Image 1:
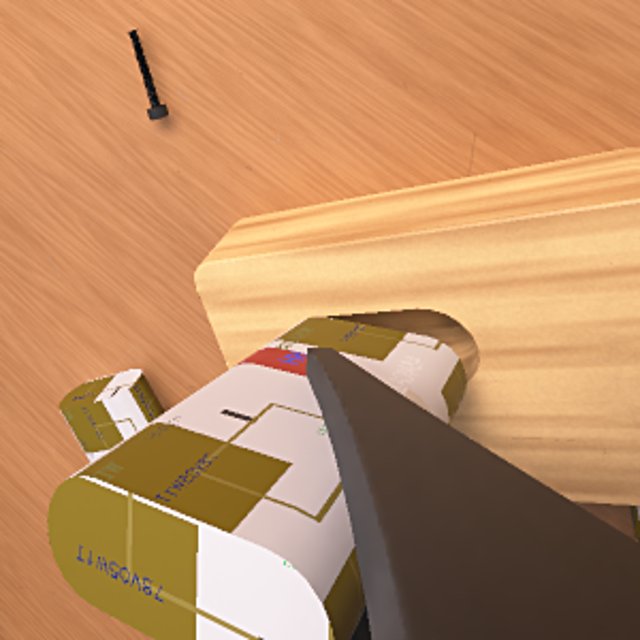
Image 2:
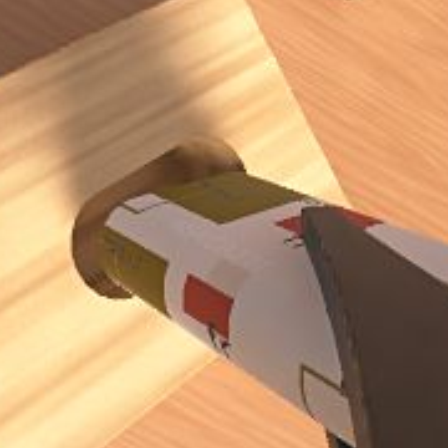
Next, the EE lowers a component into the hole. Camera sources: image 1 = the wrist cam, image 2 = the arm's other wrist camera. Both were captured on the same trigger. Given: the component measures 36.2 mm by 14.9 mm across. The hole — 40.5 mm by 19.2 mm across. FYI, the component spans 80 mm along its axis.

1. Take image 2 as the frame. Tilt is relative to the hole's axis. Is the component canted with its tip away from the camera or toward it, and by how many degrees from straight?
Tip toward the camera, 8°
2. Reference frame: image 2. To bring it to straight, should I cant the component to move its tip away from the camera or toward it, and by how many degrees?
Tip away from the camera, 8°
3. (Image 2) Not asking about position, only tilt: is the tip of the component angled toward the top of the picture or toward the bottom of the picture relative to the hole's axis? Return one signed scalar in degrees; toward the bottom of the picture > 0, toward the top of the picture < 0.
-17
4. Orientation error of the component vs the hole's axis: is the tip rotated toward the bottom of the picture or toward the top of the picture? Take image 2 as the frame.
Up
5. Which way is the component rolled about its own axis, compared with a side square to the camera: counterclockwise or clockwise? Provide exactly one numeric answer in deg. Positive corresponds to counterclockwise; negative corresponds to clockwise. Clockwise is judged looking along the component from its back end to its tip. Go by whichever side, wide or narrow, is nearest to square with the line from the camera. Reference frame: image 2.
34
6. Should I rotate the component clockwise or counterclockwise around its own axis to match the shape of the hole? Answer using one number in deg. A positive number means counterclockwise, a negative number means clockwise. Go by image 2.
15
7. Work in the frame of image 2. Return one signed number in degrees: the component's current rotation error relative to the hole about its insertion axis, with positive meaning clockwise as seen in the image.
15
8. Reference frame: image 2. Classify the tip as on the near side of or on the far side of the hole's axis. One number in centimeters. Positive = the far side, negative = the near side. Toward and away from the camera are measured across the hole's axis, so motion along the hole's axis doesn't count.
0.0
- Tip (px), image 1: [372, 361]
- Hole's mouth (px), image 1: [379, 351]
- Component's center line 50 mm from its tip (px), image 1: [279, 462]
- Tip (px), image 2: [186, 225]
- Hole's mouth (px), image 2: [165, 212]
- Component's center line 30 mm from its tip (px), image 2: [303, 283]
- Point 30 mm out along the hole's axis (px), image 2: [250, 206]
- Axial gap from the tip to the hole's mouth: 0.7 cm
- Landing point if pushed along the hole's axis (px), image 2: [168, 226]
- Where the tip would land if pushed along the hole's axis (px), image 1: [378, 342]
